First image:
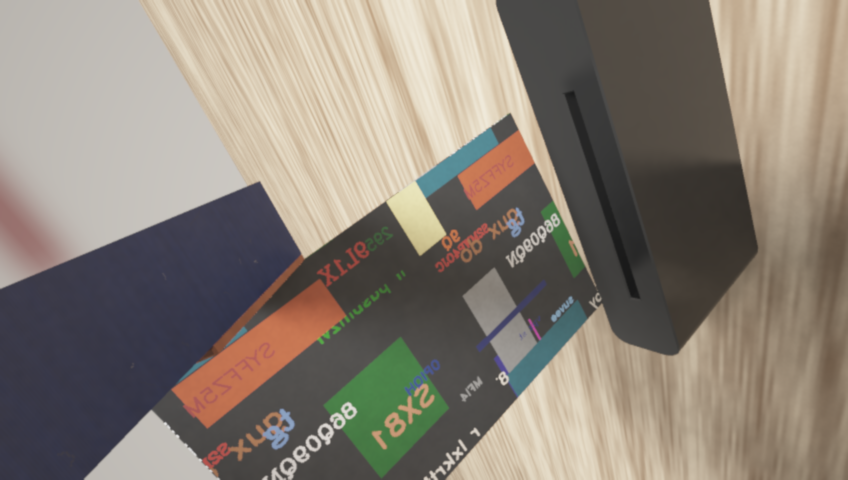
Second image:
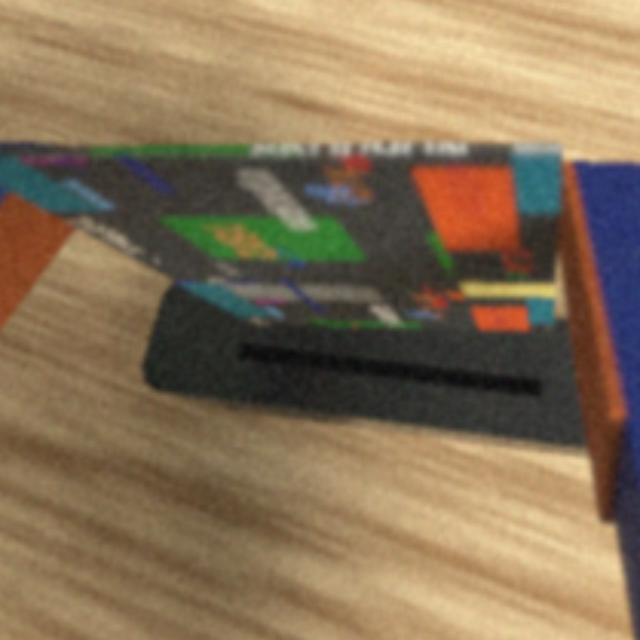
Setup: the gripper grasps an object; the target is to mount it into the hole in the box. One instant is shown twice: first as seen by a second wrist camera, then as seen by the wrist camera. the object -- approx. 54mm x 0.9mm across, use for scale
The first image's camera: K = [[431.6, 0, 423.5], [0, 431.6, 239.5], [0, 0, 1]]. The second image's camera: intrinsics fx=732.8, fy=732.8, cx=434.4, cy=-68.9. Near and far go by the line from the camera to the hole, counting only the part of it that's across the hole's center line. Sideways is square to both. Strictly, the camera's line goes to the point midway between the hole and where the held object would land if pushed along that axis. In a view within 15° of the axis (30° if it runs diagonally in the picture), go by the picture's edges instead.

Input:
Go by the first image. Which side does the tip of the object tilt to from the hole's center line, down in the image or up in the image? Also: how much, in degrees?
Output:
3° up

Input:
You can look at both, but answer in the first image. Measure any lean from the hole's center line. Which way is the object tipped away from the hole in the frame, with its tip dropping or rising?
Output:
rising
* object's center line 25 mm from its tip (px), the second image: [373, 295]
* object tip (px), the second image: [399, 324]

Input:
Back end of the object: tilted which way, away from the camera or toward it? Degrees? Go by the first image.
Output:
Away from the camera, 2°

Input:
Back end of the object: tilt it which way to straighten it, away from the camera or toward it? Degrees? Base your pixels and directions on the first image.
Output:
Toward the camera, 2°
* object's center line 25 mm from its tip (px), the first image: [490, 277]
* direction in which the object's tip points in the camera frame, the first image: [0.72, -0.57, 0.39]
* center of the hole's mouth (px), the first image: [604, 205]

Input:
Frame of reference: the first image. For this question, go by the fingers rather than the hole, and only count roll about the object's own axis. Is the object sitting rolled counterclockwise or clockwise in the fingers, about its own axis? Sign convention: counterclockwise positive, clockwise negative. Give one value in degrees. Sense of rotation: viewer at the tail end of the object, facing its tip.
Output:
0

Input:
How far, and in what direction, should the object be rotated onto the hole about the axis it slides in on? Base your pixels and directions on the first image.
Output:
4 degrees clockwise
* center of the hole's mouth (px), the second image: [386, 368]
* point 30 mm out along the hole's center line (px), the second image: [362, 344]

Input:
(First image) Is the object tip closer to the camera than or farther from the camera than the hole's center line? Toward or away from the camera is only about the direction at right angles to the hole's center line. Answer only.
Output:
farther

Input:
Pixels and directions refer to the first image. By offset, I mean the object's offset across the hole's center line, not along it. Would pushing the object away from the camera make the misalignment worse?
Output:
Yes
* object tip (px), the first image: [559, 214]
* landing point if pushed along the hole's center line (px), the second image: [404, 331]
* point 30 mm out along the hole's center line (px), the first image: [522, 276]
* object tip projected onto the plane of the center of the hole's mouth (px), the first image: [580, 197]
